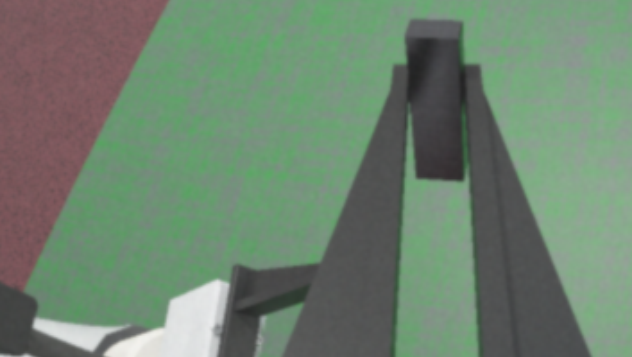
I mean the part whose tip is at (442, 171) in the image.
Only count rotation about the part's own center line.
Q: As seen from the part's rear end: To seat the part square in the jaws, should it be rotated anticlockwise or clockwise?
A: Anticlockwise
